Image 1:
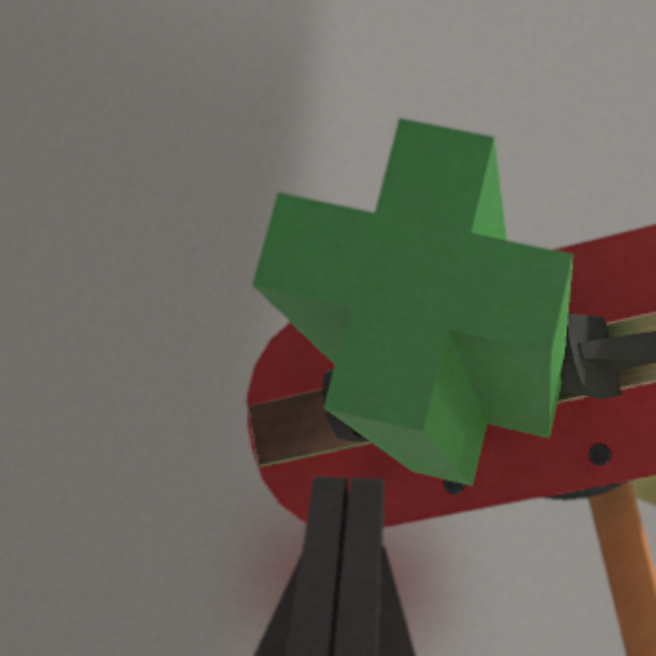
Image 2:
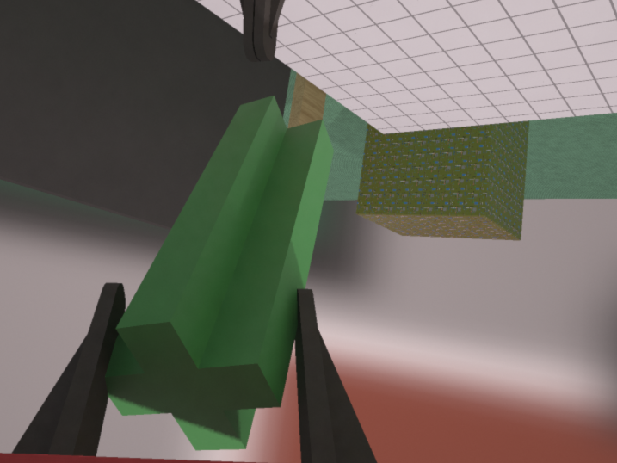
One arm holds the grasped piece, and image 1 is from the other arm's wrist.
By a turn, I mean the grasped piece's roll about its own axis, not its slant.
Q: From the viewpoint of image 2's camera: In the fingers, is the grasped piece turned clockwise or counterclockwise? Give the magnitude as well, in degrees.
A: Counterclockwise, 24 degrees
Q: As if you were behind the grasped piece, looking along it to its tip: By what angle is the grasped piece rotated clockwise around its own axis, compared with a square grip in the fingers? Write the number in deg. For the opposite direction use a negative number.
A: -24
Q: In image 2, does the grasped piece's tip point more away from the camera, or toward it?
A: Away
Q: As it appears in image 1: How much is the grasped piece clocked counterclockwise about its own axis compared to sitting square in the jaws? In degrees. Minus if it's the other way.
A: -24
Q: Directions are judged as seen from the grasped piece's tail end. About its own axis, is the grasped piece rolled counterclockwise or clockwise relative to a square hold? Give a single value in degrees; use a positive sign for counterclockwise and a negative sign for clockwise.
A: 24
